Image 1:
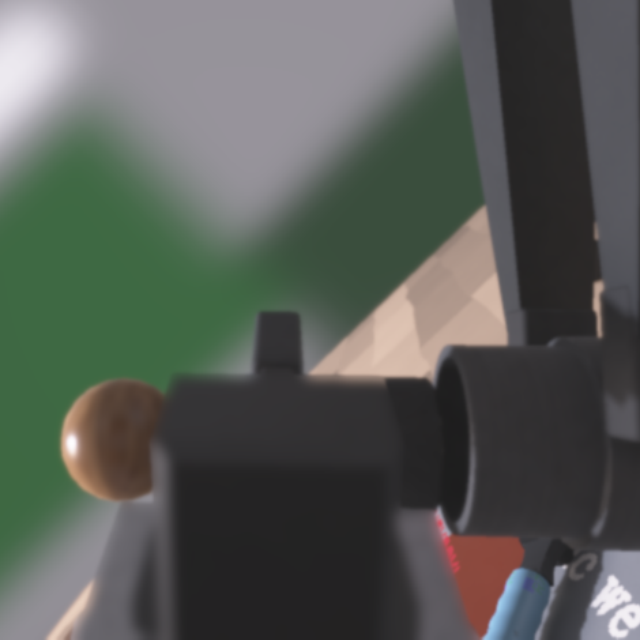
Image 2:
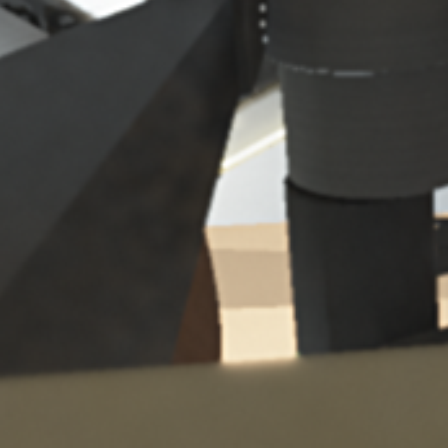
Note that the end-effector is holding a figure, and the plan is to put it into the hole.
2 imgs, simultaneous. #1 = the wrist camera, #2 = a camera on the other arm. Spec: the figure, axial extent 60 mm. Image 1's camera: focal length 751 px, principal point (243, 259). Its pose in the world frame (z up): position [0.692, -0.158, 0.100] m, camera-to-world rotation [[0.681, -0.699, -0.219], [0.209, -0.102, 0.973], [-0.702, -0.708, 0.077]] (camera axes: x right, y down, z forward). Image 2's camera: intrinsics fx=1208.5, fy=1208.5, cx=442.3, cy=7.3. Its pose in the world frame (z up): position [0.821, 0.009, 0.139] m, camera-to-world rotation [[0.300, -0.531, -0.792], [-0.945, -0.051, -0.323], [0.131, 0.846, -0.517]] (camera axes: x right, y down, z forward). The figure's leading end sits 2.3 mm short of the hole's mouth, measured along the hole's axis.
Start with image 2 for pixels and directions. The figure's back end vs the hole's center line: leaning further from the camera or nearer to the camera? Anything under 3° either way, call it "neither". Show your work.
Leading end at (358, 173)
20 mm back along its center line: (365, 299)
If it were straight, that would be at (366, 299)
The difference has a component of 0.1 px nearer to the camera
At about 3.06 px/mm, that's 0.1 / 3.06 = 0.0 mm
Its back end leans asin(0.0 / 20) = 0° that way
So: neither
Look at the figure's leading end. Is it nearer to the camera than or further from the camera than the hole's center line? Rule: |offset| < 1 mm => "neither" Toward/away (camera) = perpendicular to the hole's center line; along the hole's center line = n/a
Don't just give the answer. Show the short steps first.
Image 2: leading end at (358, 173), hole at (387, 160)
Image 1: leading end at (429, 445), hole at (449, 437)
Let g be the gap along the axis, d the offset away from image 2's camera, and s the offset to the right in image 2
s ≈ -4.3 mm
In image 2 it looks 1.5 mm out along the axis: 0.94 g - 0.34 d = 1.5
In image 1 it looks 1.4 mm across the axis (down is positive): 1.0 d + 0.1 s = 1.4
Solving: g = 2.3 mm, d = 1.8 mm
So: further
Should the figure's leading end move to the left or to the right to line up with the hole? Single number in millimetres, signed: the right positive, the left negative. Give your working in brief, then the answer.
Leading end at (358, 173), hole at (387, 160)
Gap along the axis ≈ 2.3 mm
Pushed straight in, it lands at (357, 158)
Its miss has a component of 29.7 px to the left
Scale that way ≈ 6.95 px/mm
Offset = 29.7 / 6.95 = 4.3 mm
So: 4.3
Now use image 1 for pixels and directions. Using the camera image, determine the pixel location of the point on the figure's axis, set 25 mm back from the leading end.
(274, 442)
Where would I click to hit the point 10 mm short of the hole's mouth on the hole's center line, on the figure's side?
(385, 436)
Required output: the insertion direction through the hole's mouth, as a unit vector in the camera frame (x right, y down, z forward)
[1.00, 0.01, -0.04]
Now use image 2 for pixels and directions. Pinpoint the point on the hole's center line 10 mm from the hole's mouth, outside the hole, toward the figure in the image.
(391, 225)
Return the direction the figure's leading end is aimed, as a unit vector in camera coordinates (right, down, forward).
[-0.04, -0.97, -0.22]
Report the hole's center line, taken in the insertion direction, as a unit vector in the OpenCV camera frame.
[-0.05, -0.97, -0.23]
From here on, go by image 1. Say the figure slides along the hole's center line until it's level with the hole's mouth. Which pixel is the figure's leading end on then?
(443, 446)
